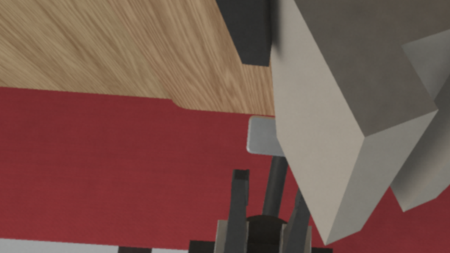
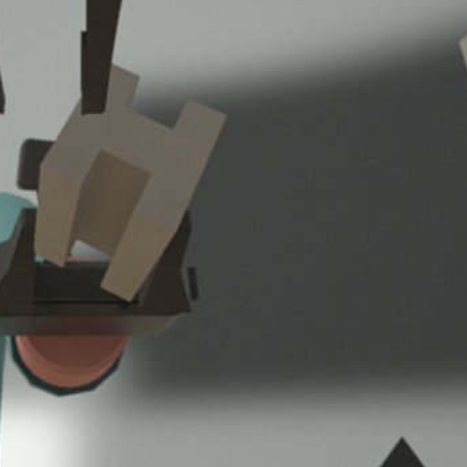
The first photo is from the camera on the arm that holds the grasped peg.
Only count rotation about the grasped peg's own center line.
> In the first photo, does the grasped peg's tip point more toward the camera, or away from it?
Away
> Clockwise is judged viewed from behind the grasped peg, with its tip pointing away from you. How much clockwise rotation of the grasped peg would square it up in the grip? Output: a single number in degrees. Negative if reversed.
27
